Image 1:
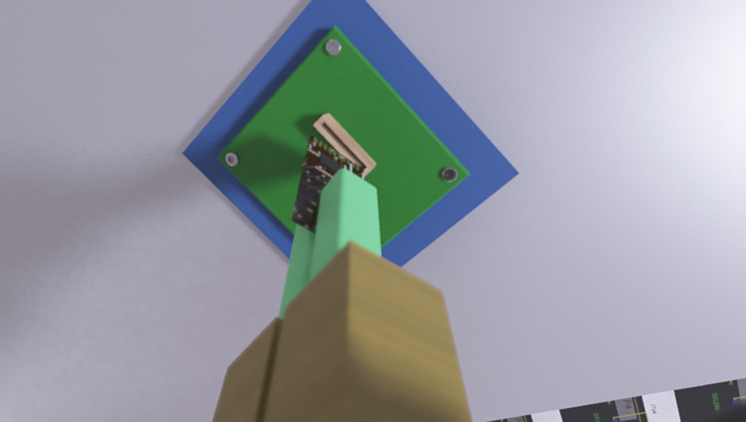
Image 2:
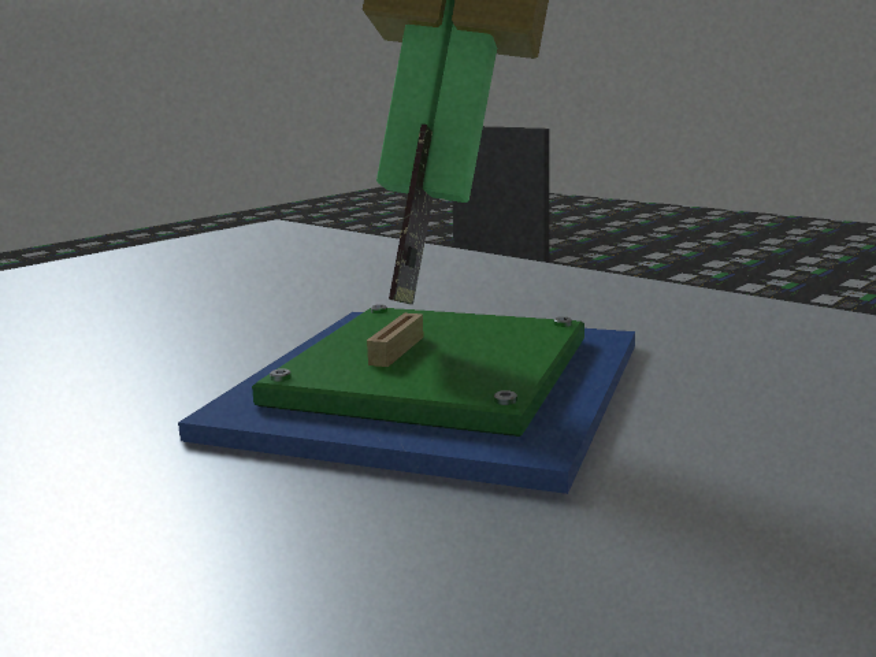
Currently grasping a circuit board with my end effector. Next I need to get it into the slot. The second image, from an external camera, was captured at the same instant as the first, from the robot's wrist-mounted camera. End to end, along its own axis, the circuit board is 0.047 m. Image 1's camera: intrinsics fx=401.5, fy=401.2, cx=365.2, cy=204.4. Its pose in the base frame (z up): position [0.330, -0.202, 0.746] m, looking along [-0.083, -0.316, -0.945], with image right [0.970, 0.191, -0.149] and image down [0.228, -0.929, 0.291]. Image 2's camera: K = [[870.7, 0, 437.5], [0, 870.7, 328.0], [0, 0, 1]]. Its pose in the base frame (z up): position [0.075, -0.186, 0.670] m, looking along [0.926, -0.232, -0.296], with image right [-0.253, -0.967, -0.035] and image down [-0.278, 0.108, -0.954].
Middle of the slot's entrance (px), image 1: x=343, y=146
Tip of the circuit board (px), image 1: x=337, y=153
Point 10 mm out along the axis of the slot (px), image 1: x=338, y=150
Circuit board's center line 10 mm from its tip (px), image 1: x=335, y=167
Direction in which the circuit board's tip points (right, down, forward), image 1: [-0.02, -0.58, 0.81]
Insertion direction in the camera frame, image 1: [0.15, -0.29, 0.95]
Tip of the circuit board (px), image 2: x=401, y=302
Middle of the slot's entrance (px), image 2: x=395, y=326
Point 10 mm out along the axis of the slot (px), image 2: x=394, y=292
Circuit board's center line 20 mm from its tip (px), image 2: x=414, y=231
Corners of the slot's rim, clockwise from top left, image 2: x=375, y=338, x=407, y=315, x=414, y=315, x=382, y=339
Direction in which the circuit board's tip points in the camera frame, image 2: [-0.18, 0.98, 0.01]
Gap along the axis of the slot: 0.0071 m
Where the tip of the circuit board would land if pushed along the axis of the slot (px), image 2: x=402, y=326
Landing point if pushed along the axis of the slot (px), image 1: x=341, y=150
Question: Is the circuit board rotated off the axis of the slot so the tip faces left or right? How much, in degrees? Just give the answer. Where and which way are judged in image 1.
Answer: 9 degrees left
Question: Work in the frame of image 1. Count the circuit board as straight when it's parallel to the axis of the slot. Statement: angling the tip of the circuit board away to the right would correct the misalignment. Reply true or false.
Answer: true
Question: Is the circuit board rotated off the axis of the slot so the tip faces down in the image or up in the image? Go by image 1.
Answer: Up
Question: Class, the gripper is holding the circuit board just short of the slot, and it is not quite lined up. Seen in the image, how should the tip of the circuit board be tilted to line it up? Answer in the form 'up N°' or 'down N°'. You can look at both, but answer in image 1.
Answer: down 18°
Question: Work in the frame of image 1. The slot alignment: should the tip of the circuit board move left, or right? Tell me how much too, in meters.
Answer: 0.0011 m right
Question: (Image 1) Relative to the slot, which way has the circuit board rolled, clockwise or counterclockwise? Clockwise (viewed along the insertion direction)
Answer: Counterclockwise
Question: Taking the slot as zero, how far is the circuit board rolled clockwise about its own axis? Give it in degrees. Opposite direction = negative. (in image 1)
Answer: -7
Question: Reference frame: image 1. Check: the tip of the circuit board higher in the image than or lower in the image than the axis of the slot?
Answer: Lower
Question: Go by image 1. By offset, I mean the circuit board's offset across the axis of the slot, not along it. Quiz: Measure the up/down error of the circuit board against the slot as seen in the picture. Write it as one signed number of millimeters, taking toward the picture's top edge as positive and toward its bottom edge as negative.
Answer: -1.6 mm
